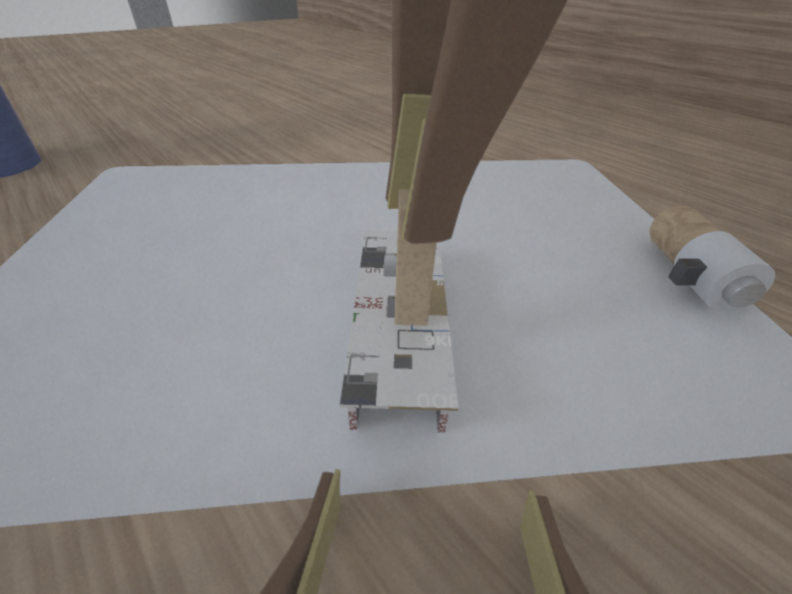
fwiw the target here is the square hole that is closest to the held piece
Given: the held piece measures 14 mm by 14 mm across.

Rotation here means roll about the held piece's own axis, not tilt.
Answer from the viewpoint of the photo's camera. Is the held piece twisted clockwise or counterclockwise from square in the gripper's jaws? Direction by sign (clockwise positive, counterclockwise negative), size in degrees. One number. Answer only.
+18
